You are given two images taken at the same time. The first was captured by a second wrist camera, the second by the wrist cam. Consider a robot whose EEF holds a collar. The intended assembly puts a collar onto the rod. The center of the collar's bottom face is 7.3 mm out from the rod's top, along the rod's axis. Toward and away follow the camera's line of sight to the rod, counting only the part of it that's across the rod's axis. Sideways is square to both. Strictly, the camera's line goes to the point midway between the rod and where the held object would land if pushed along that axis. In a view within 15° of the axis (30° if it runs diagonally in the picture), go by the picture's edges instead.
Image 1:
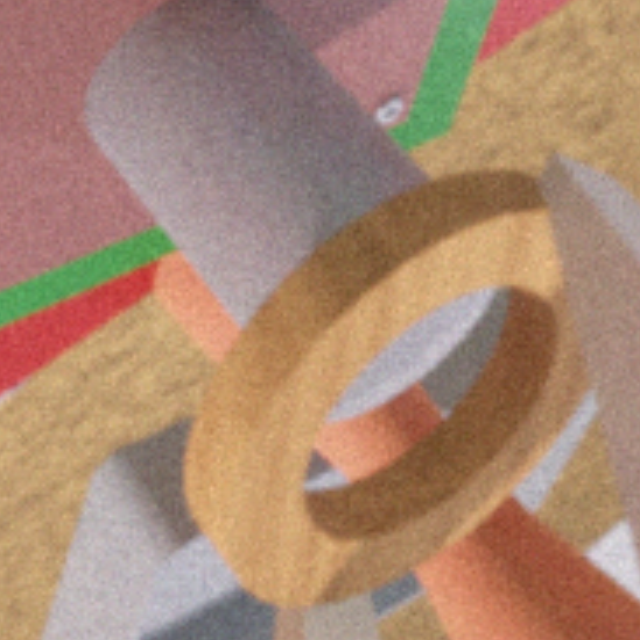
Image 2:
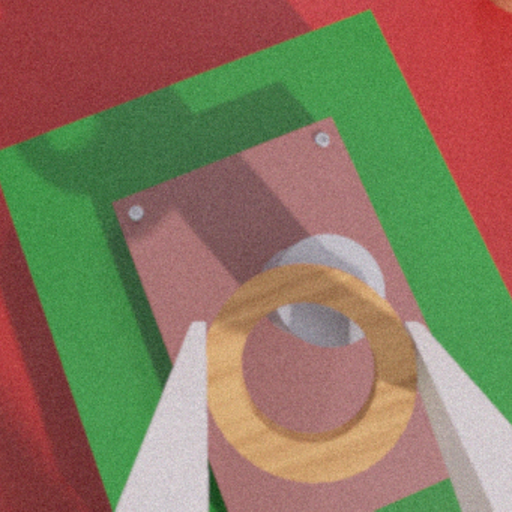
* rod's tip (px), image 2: [329, 290]
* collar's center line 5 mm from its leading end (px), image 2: [307, 370]
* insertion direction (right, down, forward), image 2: [0.00, 0.21, 0.98]
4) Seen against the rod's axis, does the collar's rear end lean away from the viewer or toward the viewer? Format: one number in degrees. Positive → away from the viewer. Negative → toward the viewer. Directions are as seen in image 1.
-10
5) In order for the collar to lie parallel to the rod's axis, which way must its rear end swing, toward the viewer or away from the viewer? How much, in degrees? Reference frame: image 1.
away, 10°
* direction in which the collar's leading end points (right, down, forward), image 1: [-0.53, -0.47, 0.71]
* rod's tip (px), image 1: [405, 334]
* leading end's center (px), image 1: [389, 367]
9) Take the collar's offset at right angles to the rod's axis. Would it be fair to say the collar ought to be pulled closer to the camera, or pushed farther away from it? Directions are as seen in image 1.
pushed
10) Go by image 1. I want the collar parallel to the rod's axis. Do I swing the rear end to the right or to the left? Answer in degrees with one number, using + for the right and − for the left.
-3
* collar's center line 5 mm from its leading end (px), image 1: [426, 407]
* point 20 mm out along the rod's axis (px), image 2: [349, 289]
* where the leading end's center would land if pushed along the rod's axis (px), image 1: [337, 304]
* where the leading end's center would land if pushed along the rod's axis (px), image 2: [301, 361]
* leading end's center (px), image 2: [306, 365]
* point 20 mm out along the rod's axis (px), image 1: [547, 501]
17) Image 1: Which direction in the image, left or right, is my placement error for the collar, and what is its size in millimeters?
Left, 3.0 mm
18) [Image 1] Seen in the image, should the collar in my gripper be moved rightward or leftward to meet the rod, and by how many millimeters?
Rightward, 3.0 mm
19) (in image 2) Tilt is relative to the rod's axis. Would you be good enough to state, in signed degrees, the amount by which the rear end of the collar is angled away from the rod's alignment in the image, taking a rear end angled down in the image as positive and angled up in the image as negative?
+6°
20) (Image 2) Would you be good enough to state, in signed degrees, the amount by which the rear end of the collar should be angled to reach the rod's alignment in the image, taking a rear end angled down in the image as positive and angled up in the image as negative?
-6°
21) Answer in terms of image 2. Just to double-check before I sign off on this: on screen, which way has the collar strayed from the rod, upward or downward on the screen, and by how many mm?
Downward, 15.0 mm
